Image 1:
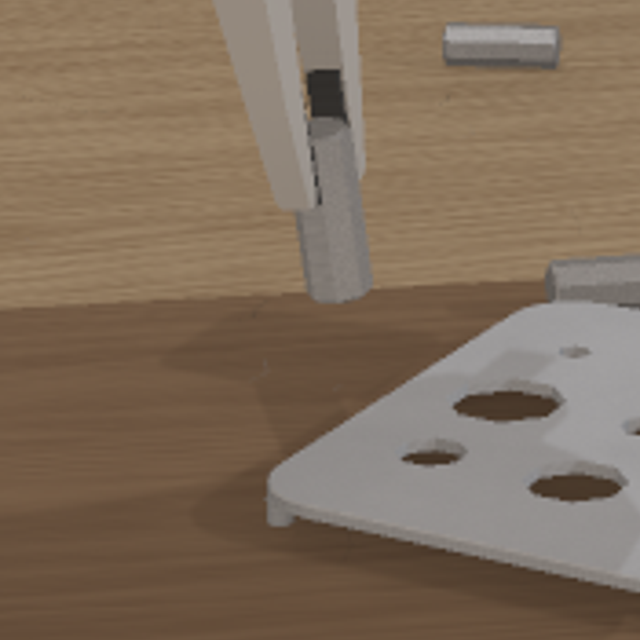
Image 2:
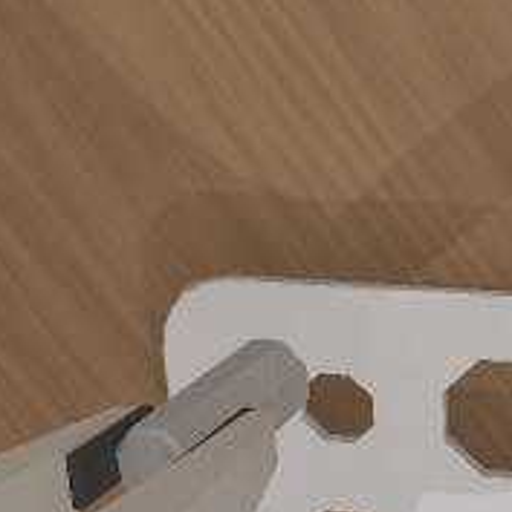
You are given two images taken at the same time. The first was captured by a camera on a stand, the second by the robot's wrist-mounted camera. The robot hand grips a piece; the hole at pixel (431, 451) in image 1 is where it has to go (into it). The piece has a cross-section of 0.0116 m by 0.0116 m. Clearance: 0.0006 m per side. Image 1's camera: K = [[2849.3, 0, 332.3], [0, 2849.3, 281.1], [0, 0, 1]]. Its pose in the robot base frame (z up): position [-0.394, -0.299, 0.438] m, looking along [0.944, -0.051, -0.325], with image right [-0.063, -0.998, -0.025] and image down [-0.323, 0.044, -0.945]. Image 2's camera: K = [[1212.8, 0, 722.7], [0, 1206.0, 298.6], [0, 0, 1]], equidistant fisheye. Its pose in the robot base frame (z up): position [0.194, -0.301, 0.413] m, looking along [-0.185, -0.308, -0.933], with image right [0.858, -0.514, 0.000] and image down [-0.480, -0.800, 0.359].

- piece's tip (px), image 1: (340, 291)
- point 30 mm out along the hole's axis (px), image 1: (429, 298)
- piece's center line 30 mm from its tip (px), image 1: (318, 142)
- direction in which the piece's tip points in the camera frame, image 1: [0.13, 0.90, 0.41]
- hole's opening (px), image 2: (336, 408)
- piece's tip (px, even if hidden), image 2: (274, 376)
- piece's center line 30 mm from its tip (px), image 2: (165, 465)
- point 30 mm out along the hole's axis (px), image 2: (280, 497)
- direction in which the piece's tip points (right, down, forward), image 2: [0.13, -0.31, 0.94]
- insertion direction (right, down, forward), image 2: [0.00, -0.36, 0.93]
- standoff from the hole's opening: 28.3 mm
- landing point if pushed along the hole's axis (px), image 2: (331, 304)
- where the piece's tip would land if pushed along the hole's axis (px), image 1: (344, 433)
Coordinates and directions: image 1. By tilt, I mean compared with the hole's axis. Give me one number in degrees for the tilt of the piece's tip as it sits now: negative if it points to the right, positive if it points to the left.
-6°
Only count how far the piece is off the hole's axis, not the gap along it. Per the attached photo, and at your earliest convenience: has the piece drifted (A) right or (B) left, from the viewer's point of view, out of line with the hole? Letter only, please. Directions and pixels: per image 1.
B
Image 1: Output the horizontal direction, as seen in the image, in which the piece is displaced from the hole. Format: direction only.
left
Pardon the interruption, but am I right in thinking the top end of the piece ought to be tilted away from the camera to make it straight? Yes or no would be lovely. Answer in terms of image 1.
Yes
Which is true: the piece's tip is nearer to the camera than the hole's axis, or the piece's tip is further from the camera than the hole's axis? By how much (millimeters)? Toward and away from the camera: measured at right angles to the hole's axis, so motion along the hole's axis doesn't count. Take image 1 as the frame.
further, 9.9 mm
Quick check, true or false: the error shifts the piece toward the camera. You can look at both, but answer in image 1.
False
